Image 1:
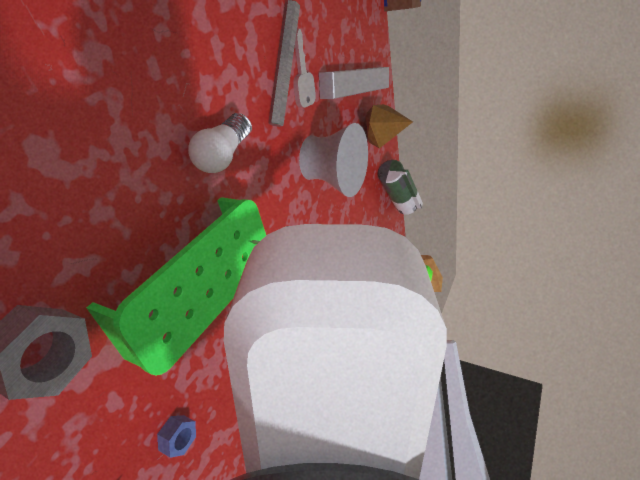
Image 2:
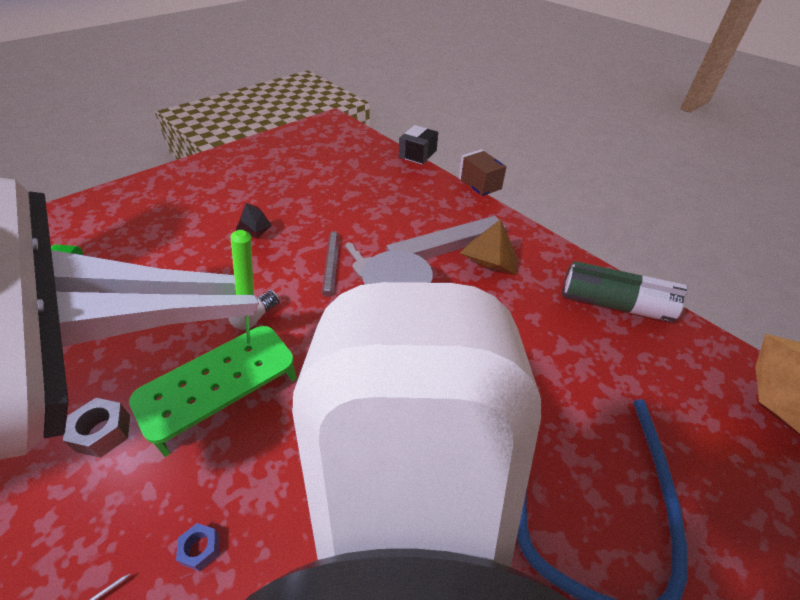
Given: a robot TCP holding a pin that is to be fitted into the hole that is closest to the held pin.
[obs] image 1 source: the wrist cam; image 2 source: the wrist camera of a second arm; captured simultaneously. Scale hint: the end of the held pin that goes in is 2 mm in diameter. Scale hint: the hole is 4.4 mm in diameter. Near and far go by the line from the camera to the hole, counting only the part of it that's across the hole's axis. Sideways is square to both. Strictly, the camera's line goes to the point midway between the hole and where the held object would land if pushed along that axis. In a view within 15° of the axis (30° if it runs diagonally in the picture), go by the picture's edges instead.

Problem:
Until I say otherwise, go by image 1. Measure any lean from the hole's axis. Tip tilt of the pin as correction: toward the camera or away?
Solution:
As correction, the tip should be tilted 10° away from the camera.
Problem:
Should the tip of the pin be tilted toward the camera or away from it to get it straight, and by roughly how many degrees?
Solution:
Away from the camera, 10°
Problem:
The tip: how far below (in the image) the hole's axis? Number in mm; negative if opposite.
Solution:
1.6
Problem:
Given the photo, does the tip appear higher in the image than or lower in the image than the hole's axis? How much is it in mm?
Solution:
1.6 mm lower
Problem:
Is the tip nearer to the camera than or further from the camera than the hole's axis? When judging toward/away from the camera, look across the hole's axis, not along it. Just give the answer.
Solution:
Further
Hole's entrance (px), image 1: x=237, y=235
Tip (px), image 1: x=248, y=240
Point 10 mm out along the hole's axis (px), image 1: x=254, y=238
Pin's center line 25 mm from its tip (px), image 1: x=298, y=250
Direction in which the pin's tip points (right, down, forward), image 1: [-0.93, -0.17, 0.31]
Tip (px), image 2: x=248, y=345
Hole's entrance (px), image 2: x=248, y=348
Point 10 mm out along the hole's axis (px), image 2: x=244, y=337
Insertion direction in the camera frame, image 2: [-0.02, 0.69, 0.72]
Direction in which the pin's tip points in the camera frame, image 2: [-0.20, 0.67, 0.72]
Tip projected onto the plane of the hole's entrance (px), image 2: x=250, y=350
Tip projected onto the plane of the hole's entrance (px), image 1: x=239, y=239
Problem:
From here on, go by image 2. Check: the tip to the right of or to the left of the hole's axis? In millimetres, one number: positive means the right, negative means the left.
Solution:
0.8
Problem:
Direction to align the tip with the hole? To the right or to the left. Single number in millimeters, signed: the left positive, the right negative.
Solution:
0.8
